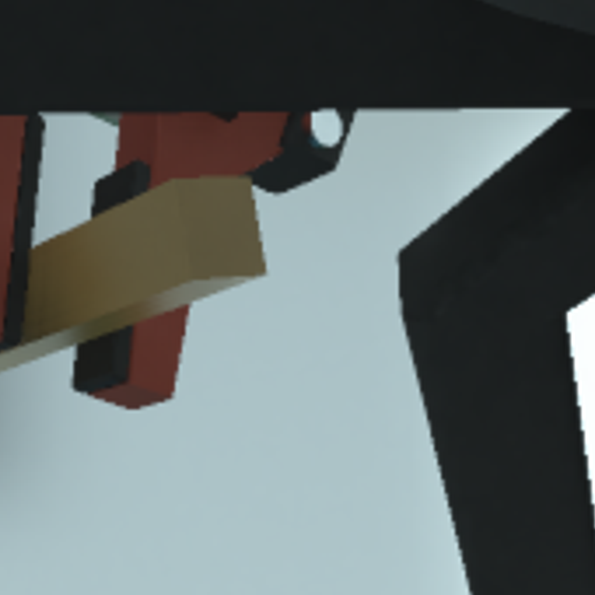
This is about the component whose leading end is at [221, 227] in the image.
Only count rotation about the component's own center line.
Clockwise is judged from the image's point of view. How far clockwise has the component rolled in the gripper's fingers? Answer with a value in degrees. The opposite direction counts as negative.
-22
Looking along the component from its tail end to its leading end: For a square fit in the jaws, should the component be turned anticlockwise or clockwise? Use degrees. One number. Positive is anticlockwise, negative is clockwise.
22
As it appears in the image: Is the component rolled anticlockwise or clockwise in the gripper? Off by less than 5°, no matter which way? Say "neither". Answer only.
anticlockwise
